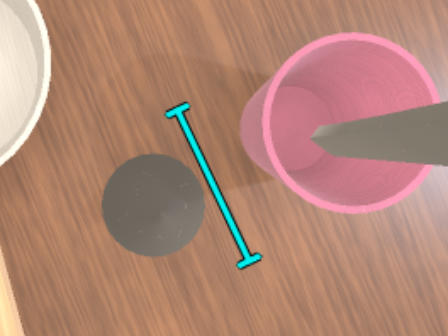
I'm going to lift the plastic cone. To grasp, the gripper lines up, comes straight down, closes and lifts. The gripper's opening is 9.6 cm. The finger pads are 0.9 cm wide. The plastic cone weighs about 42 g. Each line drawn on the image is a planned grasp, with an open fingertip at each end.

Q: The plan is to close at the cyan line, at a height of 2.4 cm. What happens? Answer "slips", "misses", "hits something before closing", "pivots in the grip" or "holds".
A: misses
